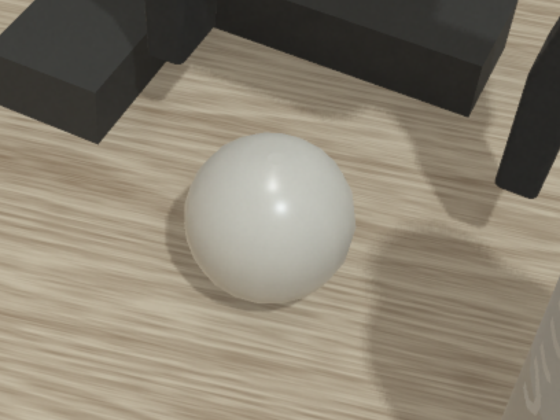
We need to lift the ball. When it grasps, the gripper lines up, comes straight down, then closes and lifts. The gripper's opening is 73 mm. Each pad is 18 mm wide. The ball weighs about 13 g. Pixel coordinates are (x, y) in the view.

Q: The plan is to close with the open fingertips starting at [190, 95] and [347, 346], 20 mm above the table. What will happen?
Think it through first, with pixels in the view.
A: Way in: clear.
The fingers overlap it by 15 mm from their tips.
Width at the pads: 33 mm
Once gripped, the pads press on it about 10° from head-on.
Weight: about 13 g
Center of mass: [269, 218], 2 mm horizontally from the middle of where it's gripped
The pads can hold that.
Answer: It's held firmly, and lifts cleanly.
